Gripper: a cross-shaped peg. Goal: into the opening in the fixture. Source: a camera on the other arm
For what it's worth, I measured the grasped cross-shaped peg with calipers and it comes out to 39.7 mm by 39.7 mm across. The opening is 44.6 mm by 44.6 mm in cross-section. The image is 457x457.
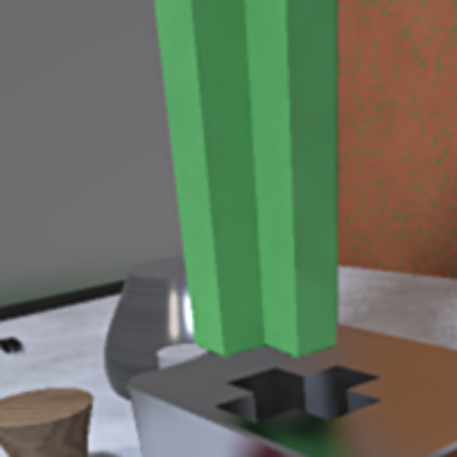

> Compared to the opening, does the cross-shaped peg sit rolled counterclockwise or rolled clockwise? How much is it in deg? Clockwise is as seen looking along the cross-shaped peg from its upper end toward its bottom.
0 degrees

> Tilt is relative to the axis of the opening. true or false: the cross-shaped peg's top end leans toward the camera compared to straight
true

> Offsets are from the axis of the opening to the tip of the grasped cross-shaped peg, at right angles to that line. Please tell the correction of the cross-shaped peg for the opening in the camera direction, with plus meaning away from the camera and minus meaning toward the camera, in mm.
-10.3 mm

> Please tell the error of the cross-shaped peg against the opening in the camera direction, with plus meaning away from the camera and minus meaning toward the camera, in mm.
+10.3 mm

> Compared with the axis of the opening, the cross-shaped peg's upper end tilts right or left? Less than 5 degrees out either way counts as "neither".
neither

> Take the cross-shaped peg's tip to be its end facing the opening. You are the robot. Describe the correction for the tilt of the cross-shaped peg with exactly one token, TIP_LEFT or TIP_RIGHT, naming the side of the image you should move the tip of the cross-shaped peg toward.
TIP_RIGHT

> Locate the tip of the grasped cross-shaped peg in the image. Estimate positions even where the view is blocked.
[269, 336]

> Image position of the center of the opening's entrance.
[300, 391]

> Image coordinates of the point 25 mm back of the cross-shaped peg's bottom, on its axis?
[263, 239]

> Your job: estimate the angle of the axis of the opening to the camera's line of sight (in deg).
71 degrees

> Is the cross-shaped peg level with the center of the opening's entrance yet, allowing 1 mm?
No

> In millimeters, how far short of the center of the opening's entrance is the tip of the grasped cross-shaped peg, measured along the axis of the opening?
12.6 mm

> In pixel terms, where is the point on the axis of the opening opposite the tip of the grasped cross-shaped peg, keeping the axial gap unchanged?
[296, 345]

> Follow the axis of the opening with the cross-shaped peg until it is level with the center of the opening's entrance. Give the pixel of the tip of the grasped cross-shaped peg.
[273, 381]
